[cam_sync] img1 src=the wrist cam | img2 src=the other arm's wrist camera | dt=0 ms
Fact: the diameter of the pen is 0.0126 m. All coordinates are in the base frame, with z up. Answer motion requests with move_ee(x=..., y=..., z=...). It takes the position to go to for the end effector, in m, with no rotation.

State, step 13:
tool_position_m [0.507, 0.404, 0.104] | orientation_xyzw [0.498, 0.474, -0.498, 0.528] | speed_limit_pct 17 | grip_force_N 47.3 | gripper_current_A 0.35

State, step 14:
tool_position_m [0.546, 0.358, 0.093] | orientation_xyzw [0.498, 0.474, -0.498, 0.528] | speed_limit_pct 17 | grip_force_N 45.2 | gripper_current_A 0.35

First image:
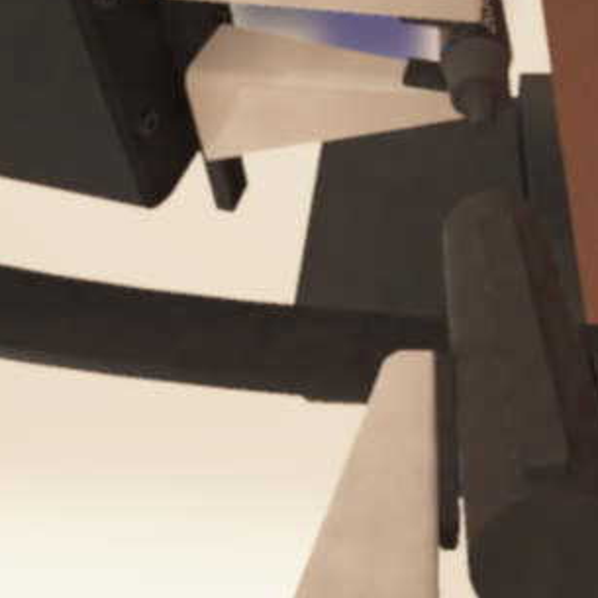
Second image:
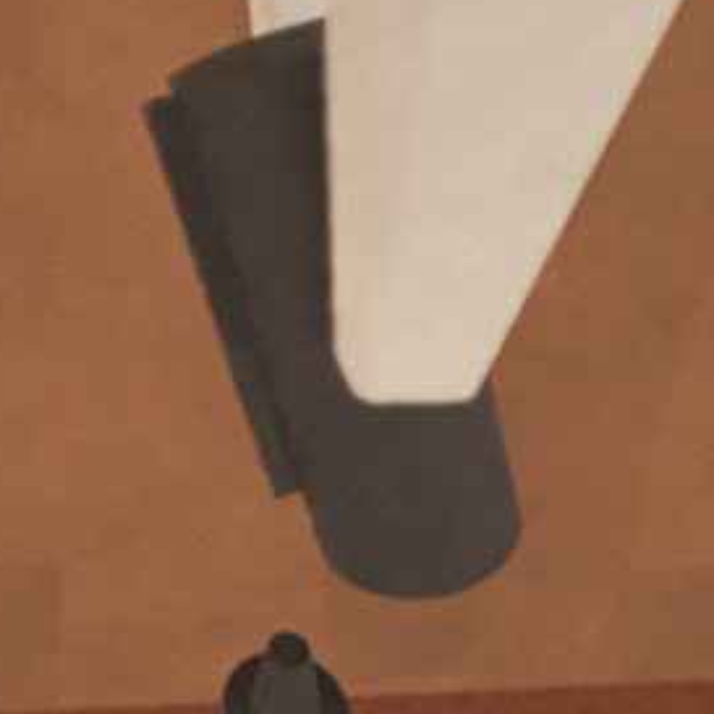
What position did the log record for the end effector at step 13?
[0.507, 0.404, 0.104]
